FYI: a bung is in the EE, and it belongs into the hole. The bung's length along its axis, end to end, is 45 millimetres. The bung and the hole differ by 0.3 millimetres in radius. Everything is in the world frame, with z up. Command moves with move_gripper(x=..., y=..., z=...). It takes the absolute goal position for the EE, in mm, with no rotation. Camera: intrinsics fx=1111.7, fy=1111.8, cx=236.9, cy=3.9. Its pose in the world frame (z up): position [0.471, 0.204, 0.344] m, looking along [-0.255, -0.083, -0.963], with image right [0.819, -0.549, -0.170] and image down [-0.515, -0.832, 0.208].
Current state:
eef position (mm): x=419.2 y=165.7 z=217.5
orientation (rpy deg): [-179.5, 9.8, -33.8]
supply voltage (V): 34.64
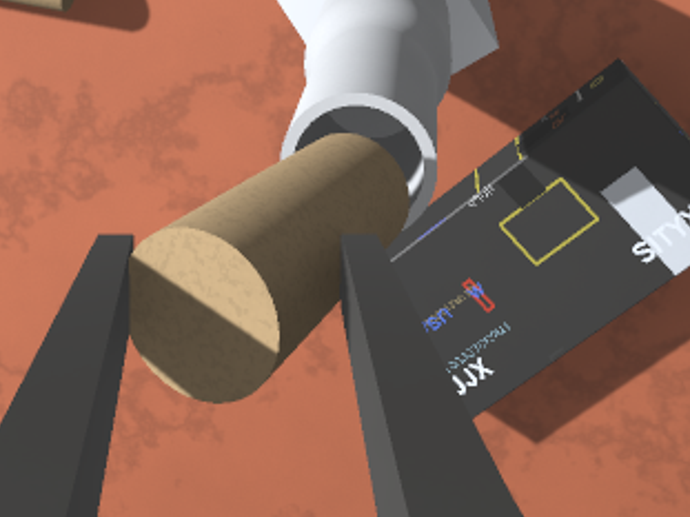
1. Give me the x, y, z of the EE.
x=419.2 y=165.7 z=217.5
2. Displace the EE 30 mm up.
move_gripper(x=419.2, y=165.7, z=247.5)
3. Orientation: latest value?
[-179.5, 9.8, -33.8]
